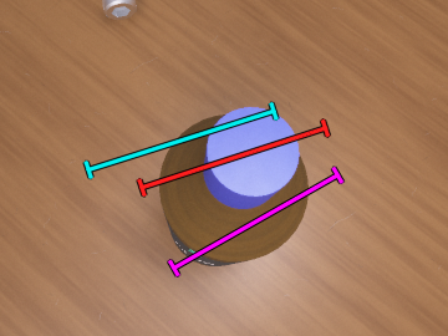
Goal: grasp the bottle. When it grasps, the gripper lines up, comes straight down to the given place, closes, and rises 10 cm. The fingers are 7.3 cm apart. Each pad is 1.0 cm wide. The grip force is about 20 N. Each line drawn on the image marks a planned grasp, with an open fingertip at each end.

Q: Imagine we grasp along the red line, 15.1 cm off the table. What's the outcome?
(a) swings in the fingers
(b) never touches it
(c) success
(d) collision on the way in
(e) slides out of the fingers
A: c
